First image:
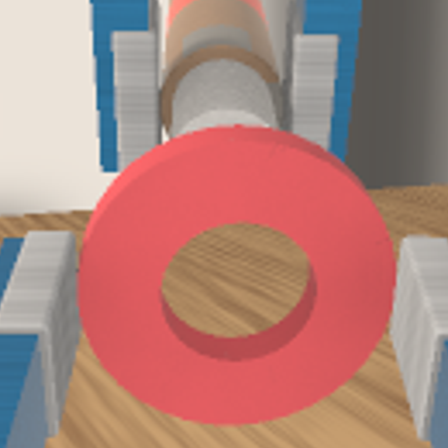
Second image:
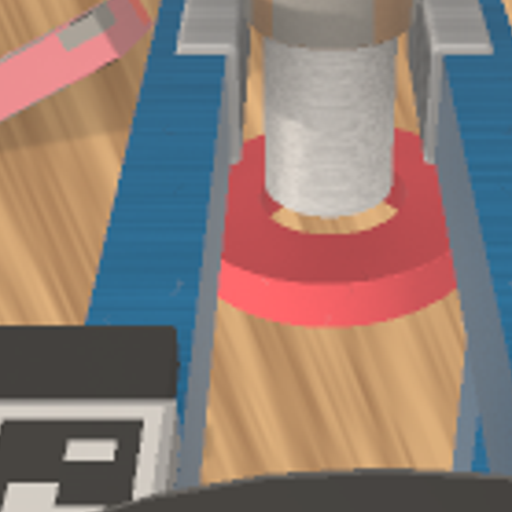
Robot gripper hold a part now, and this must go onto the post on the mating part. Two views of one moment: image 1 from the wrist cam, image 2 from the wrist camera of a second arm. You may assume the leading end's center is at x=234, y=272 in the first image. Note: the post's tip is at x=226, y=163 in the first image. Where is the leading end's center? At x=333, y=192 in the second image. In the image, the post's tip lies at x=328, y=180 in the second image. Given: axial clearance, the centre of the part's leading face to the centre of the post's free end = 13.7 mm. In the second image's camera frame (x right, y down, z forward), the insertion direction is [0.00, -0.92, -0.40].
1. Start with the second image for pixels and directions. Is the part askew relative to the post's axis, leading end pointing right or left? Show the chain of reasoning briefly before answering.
Leading end at x=333, y=192
10 mm back along its center line: x=335, y=235
If it were straight, that would be at x=332, y=234
The difference has a component of 2.7 px right
At about 5.0 px/mm, that's 2.7 / 5.0 = 0.5 mm
Its back end leans asin(0.5 / 10) = 3° that way, so its leading end points left
Answer: left
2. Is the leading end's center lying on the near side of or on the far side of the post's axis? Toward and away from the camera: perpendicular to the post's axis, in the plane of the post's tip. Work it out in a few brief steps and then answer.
The second image: leading end at x=333, y=192, post at x=328, y=180
The first image: leading end at x=234, y=272, post at x=226, y=163
Let g be the gap along the axis, d the offset away from the second image's camera, and s the offset to the right in the second image
s ≈ 0.9 mm
In the second image it looks 2.4 mm out along the axis: 0.84 g - 0.54 d = 2.4
In the first image it looks 20.6 mm out along the axis: 0.38 g + 0.92 d + 0.05 s = 20.6
Solving: g = 13.6 mm, d = 16.7 mm
Answer: far side
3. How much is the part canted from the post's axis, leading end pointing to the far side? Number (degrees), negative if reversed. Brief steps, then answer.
Leading end at x=333, y=192
10 mm back along its center line: x=335, y=235
If it were straight, that would be at x=332, y=234
The difference has a component of 0.8 px to the near side
At about 2.98 px/mm, that's 0.8 / 2.98 = 0.3 mm
Its back end leans asin(0.3 / 10) = 2° that way, so its leading end points to the far side
Answer: 2
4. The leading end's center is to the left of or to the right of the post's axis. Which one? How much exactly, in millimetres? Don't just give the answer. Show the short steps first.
Leading end at x=333, y=192, post at x=328, y=180
Gap along the axis ≈ 13.7 mm
Pushed straight on, it lands at x=333, y=132
Its miss has a component of 5.0 px right
Scale that way ≈ 5.44 px/mm
Offset = 5.0 / 5.44 = 0.9 mm
Answer: right, 0.9 mm
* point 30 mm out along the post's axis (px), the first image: x=231, y=231
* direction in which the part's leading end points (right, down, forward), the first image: [-0.10, -0.48, 0.87]
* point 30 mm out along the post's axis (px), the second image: x=326, y=314
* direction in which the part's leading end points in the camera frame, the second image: [-0.05, -0.93, -0.37]
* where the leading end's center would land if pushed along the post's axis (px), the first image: x=232, y=240
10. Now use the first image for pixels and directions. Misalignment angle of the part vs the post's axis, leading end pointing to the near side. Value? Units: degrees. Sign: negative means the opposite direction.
-1
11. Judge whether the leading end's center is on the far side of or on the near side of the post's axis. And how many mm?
far side, 16.7 mm
